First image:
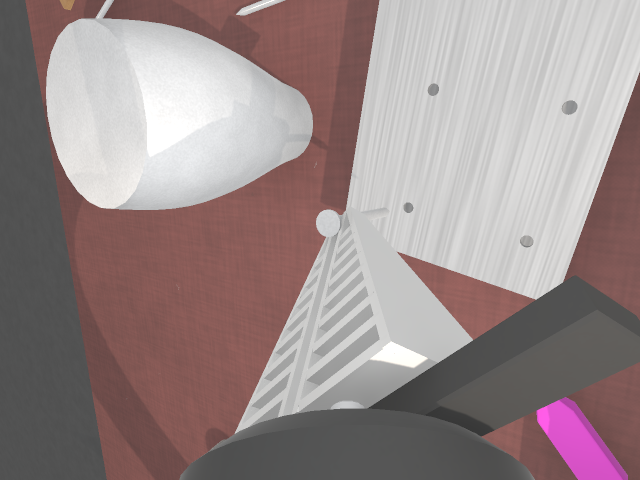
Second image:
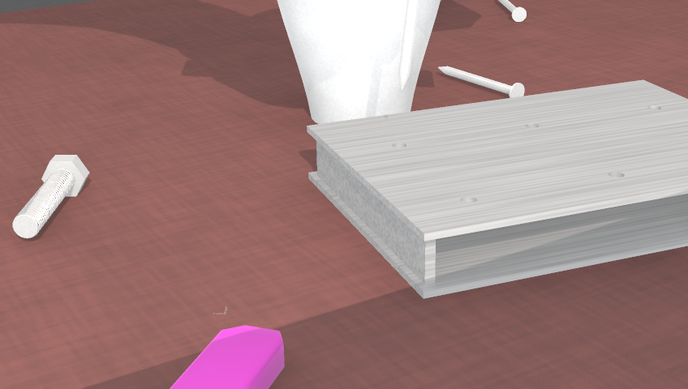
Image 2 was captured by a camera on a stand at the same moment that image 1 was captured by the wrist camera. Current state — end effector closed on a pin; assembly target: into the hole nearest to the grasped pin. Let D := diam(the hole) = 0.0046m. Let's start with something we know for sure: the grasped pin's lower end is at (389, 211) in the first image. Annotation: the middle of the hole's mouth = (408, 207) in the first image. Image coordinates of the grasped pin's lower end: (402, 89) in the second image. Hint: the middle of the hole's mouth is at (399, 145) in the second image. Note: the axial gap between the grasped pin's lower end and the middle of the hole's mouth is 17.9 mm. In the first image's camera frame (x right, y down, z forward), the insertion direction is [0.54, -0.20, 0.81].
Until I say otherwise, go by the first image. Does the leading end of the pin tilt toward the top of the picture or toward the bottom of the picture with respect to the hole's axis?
down
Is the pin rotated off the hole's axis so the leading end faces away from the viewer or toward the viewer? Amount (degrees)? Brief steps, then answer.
Leading end at (389, 211)
30 mm back along its center line: (356, 217)
If it were straight, that would be at (350, 225)
The difference has a component of 7.9 px toward the viewer
At about 2.59 px/mm, that's 7.9 / 2.59 = 3.1 mm
Its back end leans asin(3.1 / 30) = 6° that way, so its leading end points away from the viewer
Answer: away, 6 deg
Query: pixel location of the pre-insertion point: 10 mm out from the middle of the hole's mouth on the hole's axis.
(398, 211)
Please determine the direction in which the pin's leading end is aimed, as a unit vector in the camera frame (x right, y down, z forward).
[0.48, -0.12, 0.87]
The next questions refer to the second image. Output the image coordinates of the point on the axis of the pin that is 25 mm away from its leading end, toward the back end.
(412, 10)
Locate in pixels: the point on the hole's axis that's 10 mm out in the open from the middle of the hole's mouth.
(399, 115)
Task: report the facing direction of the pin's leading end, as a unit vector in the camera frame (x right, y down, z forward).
[-0.10, 0.91, 0.39]
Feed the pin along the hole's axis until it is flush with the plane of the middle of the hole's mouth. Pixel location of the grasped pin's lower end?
(401, 144)
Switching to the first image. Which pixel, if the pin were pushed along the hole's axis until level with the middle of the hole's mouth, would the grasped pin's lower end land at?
(407, 204)
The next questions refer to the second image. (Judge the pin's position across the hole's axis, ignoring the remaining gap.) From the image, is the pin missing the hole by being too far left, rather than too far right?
No
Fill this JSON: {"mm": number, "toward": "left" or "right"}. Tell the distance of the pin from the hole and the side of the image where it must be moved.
{"mm": 0.8, "toward": "left"}
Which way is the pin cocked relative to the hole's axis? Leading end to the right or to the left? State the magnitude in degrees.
left, 7 deg
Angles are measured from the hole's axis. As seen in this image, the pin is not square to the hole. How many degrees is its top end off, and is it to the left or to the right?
7 degrees, to the right
